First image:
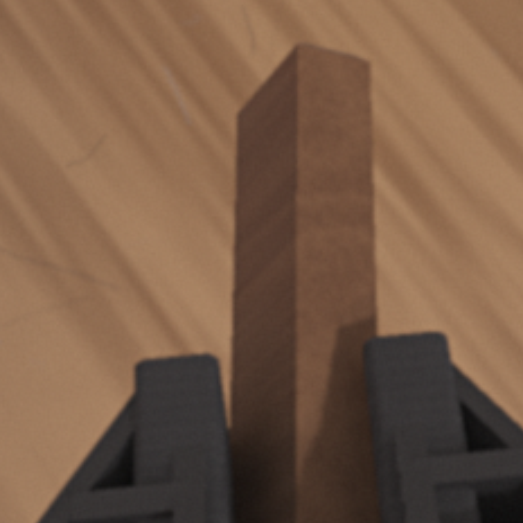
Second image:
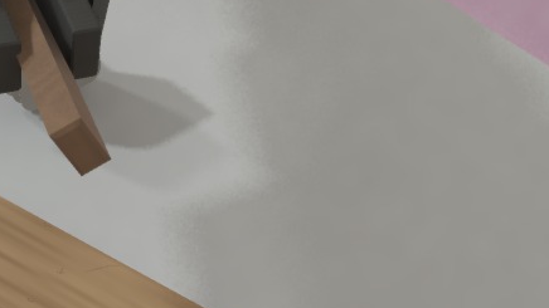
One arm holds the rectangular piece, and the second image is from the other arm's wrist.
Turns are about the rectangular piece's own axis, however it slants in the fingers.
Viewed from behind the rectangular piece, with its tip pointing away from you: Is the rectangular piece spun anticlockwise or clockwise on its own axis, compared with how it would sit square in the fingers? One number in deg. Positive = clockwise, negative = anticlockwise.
27
